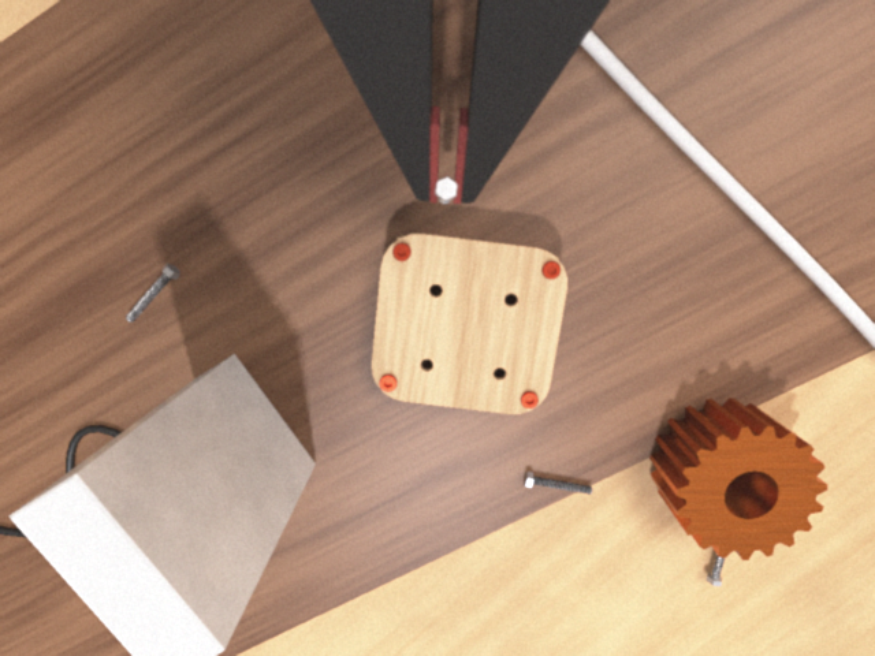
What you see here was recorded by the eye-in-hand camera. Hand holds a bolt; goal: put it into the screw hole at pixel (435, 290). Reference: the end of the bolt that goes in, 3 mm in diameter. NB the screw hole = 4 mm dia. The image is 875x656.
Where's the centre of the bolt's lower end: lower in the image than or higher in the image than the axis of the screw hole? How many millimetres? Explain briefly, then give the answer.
Tip at x=444, y=198, screw hole at x=435, y=290
Gap along the axis ≈ 8.0 mm
Pushed straight in, it lands at x=445, y=197
Its miss has a component of 92.9 px toward the top of the picture
Scale that way ≈ 3.59 px/mm
Offset = 92.9 / 3.59 = 25.9 mm
Answer: higher, 25.9 mm

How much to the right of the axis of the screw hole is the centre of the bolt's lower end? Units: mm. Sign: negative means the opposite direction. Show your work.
Tip at x=444, y=198, screw hole at x=435, y=290
Gap along the axis ≈ 8.0 mm
Pushed straight in, it lands at x=445, y=197
Its miss has a component of 9.1 px to the right
Scale that way ≈ 3.57 px/mm
Offset = 9.1 / 3.57 = 2.5 mm
Answer: 2.5

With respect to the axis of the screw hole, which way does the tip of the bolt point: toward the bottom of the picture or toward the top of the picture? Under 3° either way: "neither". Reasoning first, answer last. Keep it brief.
Tip at x=444, y=198
20 mm back along its center line: x=446, y=189
If it were straight, that would be at x=444, y=199
The difference has a component of 9.8 px toward the top of the picture
At about 4.55 px/mm, that's 9.8 / 4.55 = 2.2 mm
Its tail end leans asin(2.2 / 20) = 6° that way, so its tip points toward the bottom of the picture
Answer: down

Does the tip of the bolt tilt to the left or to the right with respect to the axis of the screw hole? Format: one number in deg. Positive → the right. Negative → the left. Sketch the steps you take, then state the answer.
Tip at x=444, y=198
20 mm back along its center line: x=446, y=189
If it were straight, that would be at x=444, y=199
The difference has a component of 2.1 px to the right
At about 4.43 px/mm, that's 2.1 / 4.43 = 0.5 mm
Its tail end leans asin(0.5 / 20) = 1° that way, so its tip points to the left
Answer: -1

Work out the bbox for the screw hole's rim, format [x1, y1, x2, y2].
[428, 284, 442, 297]

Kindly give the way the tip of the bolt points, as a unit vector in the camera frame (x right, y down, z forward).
[0.00, -0.13, 0.99]

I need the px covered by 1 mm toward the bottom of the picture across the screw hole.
3.5
